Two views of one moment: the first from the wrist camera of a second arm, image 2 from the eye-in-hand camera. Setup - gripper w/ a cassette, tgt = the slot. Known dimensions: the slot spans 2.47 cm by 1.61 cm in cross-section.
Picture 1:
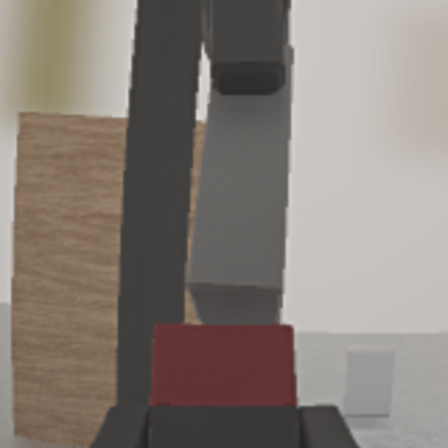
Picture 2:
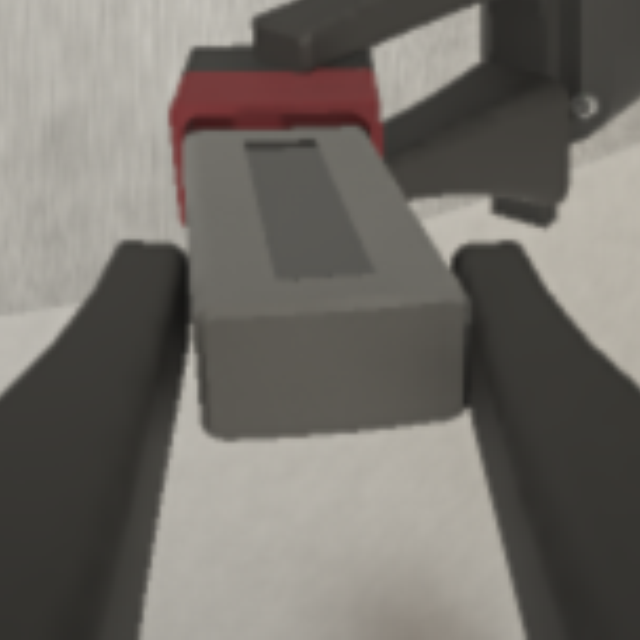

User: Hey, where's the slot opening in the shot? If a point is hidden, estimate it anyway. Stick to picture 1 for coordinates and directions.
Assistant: (223, 358)

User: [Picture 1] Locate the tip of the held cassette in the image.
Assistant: (236, 311)

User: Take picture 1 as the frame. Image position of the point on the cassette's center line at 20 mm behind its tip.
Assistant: (245, 201)

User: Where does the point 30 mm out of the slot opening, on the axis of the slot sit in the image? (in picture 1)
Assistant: (223, 200)

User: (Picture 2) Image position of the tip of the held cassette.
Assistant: (276, 180)

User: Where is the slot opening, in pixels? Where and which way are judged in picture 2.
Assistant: (278, 167)

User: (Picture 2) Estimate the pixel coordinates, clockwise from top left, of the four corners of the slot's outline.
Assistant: (180, 114), (368, 110), (373, 214), (191, 218)

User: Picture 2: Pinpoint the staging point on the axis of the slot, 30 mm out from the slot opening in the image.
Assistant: (270, 284)

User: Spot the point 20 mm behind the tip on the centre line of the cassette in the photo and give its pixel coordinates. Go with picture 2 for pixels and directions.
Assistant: (296, 245)

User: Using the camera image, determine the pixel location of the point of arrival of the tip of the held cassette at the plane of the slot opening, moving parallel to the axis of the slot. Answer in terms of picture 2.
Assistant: (278, 154)

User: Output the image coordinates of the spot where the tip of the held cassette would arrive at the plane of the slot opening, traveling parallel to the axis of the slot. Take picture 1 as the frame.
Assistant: (237, 357)

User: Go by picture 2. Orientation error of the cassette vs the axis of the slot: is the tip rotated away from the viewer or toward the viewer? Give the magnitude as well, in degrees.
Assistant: 6° away

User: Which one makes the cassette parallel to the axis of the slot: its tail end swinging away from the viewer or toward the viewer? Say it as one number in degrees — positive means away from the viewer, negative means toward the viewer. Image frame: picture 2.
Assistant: 6

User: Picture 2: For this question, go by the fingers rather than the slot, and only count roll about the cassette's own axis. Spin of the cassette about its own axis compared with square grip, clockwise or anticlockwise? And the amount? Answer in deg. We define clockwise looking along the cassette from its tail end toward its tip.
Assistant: 0°

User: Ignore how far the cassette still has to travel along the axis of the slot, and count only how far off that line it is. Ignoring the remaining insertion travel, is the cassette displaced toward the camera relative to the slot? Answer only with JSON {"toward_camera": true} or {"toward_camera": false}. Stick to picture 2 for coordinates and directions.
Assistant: {"toward_camera": true}

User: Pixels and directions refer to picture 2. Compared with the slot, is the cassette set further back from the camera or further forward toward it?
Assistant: Further forward

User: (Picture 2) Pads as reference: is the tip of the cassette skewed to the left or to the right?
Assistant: left

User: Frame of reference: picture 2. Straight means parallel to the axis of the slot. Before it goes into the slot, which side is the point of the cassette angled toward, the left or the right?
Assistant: It's angled toward the left.

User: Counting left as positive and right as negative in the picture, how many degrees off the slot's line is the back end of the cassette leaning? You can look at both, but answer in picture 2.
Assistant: -7°

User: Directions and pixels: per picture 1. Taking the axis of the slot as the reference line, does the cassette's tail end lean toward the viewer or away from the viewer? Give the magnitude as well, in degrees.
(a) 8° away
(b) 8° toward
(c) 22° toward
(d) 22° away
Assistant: b
